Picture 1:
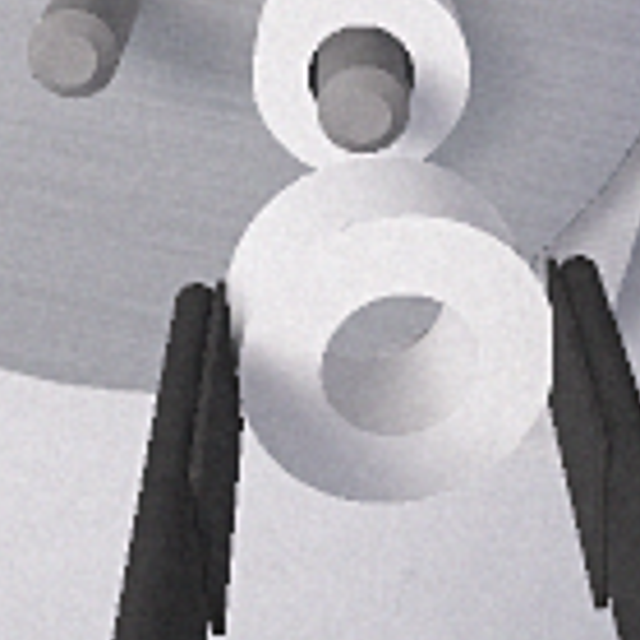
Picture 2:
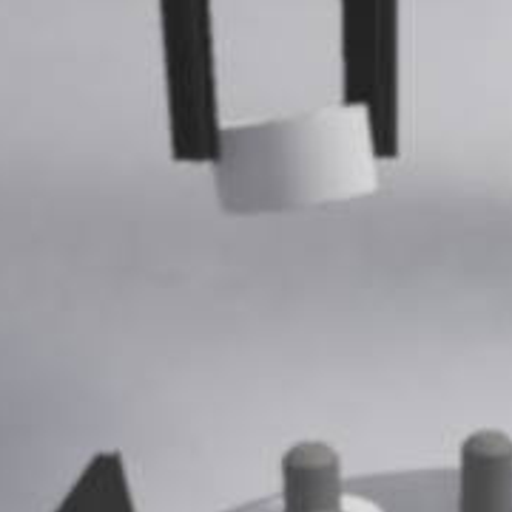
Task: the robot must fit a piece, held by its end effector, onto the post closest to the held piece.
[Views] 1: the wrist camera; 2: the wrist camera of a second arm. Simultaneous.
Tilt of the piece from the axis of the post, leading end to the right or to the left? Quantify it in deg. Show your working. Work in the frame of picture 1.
Leading end at (373, 294)
10 mm back along its center line: (395, 353)
If it were straight, that would be at (376, 354)
The difference has a component of 18.4 px to the right
At about 13.35 px/mm, that's 18.4 / 13.35 = 1.4 mm
Its rear end leans asin(1.4 / 10) = 8° that way, so its leading end points to the left
=> 8 deg left
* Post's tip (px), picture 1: (363, 117)
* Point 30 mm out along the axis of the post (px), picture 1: (370, 238)
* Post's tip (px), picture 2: (310, 446)
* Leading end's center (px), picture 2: (298, 200)
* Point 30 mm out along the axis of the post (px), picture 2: (302, 264)
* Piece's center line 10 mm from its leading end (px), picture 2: (287, 131)
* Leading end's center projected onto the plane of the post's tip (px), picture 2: (308, 444)
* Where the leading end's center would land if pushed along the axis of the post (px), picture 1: (364, 123)
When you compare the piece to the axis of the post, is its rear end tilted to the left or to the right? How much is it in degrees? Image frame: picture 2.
8 deg left
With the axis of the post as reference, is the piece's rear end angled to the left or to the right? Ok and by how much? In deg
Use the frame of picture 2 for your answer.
8 deg left
